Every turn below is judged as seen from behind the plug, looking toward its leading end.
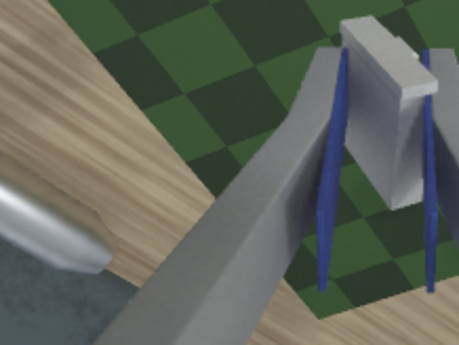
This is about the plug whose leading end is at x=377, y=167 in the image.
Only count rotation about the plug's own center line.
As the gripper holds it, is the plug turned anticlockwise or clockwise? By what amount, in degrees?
28 degrees anticlockwise

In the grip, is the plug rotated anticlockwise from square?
yes
